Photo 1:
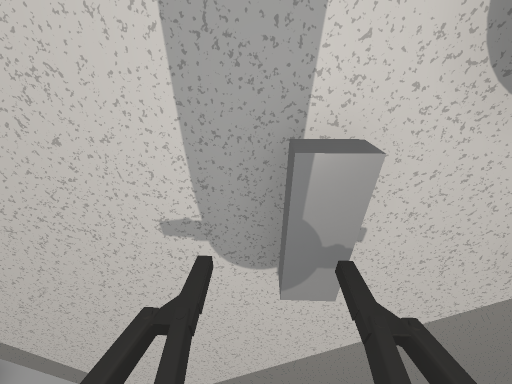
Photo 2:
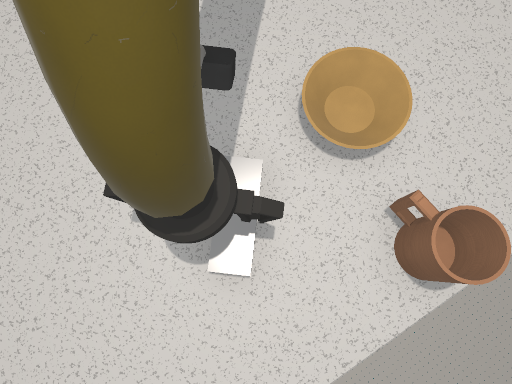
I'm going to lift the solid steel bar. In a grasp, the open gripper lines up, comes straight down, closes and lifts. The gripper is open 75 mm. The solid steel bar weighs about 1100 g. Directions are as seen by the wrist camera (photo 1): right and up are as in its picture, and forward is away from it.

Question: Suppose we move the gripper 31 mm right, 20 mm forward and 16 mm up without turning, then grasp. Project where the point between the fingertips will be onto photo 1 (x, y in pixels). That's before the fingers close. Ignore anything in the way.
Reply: (314, 230)

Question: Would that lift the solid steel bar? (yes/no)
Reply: yes

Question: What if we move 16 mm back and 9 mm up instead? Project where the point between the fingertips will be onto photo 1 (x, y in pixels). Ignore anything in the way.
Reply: (277, 258)

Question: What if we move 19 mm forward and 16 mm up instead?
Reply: (271, 230)
